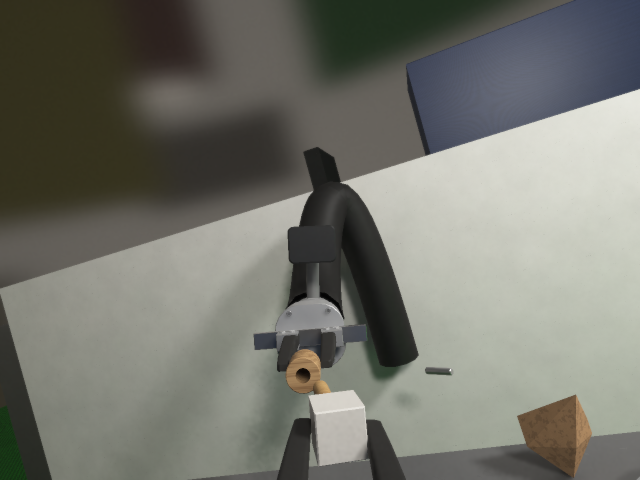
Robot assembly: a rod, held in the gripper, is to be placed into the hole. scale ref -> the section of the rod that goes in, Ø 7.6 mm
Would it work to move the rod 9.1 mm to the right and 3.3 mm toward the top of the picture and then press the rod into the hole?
No. That move goes the wrong way. Tilt the rod's back end 8.4° to the left, pivoting on its tip. Move the rod 9.1 mm to the left and 3.3 mm toward the top of the picture. Then guide it straight in.
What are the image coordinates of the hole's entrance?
(303, 375)
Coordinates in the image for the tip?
(320, 388)
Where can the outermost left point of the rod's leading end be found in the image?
(312, 388)
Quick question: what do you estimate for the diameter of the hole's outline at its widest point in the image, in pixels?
15 px
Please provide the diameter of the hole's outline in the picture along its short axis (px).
15 px
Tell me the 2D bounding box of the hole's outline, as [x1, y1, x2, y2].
[295, 368, 310, 383]
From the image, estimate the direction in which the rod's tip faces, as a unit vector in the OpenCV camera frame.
[-0.13, 0.09, 0.99]
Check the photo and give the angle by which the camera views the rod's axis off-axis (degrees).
18.6°
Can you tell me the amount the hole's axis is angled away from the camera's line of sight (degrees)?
14.3°
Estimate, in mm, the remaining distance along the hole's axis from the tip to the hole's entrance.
Unclear when looking along the axis: about 0 to 14 mm. A side view would settle it.
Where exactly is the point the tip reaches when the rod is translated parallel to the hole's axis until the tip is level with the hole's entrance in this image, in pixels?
(320, 382)
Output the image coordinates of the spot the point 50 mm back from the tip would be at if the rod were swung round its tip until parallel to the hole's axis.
(319, 428)
